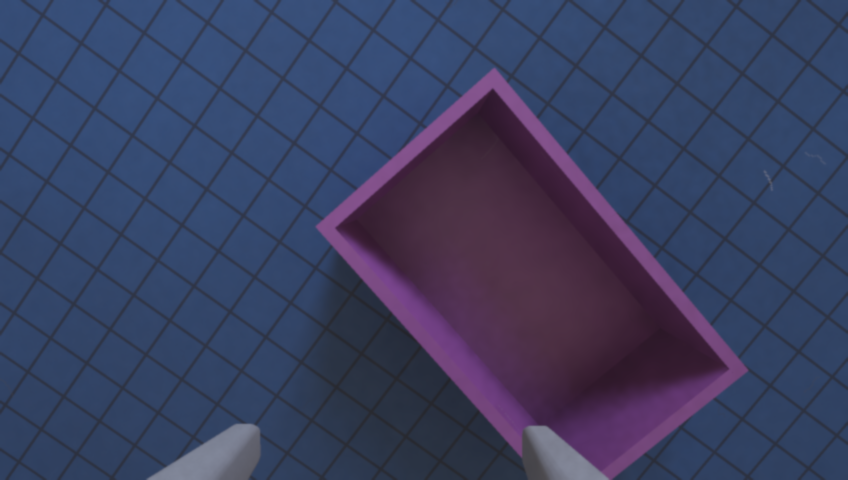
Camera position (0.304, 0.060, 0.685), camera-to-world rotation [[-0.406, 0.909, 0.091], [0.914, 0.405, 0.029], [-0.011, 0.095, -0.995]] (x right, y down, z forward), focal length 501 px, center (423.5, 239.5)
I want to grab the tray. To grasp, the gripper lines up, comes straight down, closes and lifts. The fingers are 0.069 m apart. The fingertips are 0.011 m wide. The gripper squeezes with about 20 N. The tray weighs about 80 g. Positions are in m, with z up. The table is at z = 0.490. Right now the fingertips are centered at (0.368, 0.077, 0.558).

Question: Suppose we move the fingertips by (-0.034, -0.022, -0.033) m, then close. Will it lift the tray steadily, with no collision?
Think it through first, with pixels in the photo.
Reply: Open fingertips: (269, 273) and (484, 274)
Their height above the table: 0.036 m
Way in: clear.
The fingers overlap it by 0.012 m from their tips.
Width at the pads: 0.014 m
Once gripped, the pads press on it head-on.
Weight: about 80 g
Center of mass: (516, 281), 0.049 m horizontally from the middle of where it's gripped
The pads can hold that.
Answer: Yes

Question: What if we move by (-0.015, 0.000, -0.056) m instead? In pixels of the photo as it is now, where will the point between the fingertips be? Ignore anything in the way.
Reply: (418, 332)

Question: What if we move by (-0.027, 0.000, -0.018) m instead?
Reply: (432, 332)
